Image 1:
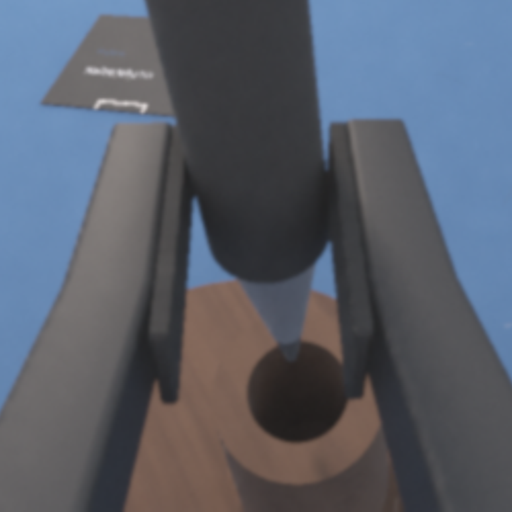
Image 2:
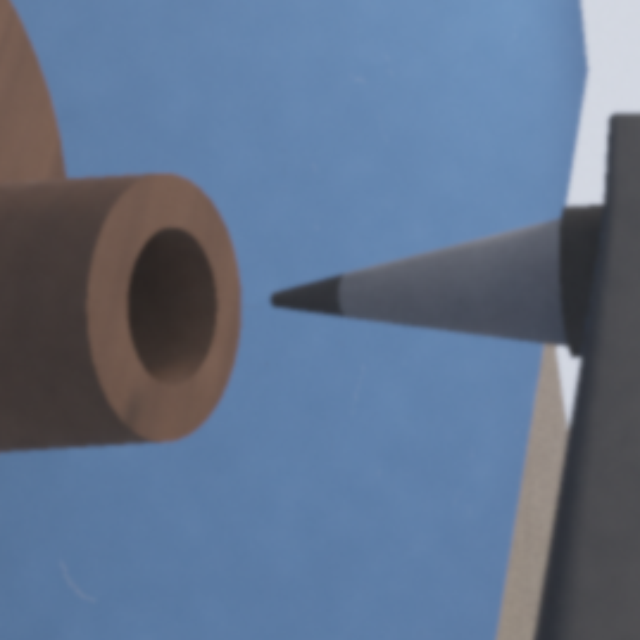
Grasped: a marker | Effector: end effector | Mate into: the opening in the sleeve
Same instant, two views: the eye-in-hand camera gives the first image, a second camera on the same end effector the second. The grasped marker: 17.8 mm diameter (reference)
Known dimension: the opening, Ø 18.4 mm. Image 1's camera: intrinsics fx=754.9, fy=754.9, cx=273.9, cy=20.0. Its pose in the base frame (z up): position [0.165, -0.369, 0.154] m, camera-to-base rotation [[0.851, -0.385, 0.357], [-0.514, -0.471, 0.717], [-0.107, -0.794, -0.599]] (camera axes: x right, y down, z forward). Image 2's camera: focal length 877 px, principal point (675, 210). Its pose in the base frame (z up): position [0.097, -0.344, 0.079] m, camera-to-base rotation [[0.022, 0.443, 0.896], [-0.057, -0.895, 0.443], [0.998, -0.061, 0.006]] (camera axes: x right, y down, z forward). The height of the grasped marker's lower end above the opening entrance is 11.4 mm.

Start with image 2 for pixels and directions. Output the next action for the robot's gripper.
It's lined up and straight, so slide it straight in.
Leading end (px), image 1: (291, 356)
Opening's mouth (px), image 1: (297, 389)
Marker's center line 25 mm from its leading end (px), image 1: (276, 268)
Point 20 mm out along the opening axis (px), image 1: (286, 327)
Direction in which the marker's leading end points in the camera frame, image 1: [0.11, 0.79, 0.60]
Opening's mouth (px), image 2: (176, 305)
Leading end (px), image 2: (273, 299)
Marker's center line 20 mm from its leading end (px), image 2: (445, 289)
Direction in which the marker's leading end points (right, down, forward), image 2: [-1.00, 0.06, -0.01]
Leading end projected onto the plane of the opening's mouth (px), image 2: (175, 305)
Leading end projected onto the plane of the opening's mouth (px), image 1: (297, 389)
